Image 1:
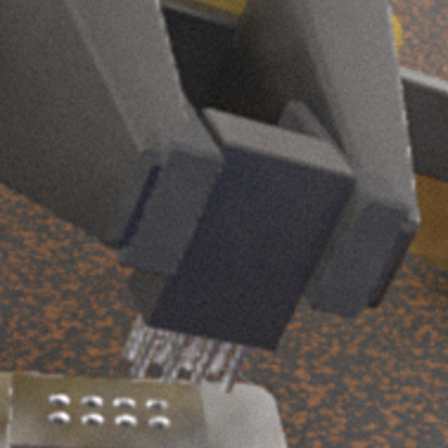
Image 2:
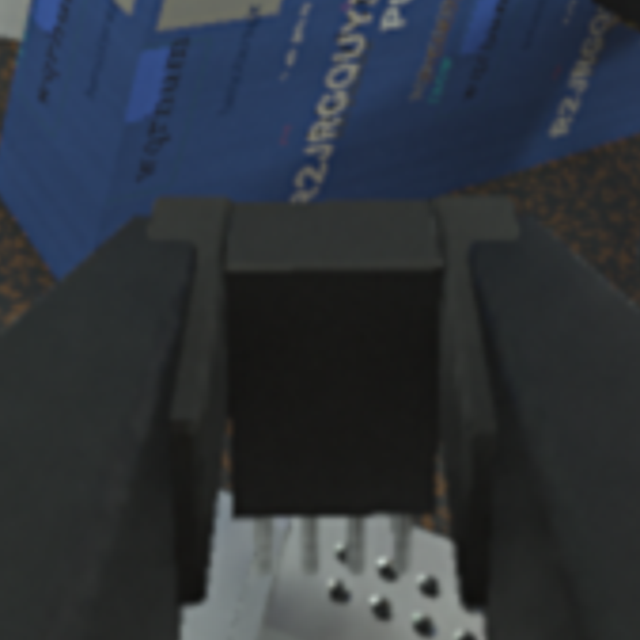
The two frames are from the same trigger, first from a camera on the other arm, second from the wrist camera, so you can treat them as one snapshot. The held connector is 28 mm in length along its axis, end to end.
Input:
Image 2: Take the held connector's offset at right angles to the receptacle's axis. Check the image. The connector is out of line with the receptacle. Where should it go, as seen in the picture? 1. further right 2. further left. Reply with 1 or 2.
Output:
1

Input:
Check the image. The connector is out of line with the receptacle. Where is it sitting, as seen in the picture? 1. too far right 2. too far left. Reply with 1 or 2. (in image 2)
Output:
2

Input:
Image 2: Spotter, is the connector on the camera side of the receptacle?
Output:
Yes

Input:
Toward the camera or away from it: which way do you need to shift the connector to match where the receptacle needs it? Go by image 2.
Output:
Away

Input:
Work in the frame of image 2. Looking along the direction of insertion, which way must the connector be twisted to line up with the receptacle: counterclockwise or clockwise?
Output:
clockwise

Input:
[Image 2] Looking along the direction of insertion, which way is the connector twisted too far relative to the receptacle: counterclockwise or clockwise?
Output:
counterclockwise

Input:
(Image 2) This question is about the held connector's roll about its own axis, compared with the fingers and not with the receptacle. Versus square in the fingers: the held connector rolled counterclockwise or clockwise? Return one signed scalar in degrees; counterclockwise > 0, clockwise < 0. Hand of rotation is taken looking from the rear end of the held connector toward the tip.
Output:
1

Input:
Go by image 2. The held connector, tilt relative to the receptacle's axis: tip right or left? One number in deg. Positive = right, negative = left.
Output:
15

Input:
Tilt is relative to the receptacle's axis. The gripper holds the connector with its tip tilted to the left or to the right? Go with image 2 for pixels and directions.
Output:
The tip is tilted to the right.
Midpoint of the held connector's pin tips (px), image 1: (176, 372)
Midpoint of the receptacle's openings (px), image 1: (109, 412)
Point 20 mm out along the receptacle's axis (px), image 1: (126, 241)
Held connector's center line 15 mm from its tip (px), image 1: (230, 253)
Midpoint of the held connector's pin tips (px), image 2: (332, 548)
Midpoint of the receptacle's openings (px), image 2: (406, 597)
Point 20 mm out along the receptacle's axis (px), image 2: (481, 403)
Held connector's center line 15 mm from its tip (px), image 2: (332, 384)
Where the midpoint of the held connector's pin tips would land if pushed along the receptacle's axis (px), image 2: (319, 586)
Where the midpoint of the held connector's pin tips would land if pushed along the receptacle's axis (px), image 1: (172, 405)

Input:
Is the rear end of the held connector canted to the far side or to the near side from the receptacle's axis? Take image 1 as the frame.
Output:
Far side

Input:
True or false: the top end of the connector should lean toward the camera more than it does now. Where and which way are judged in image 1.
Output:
True
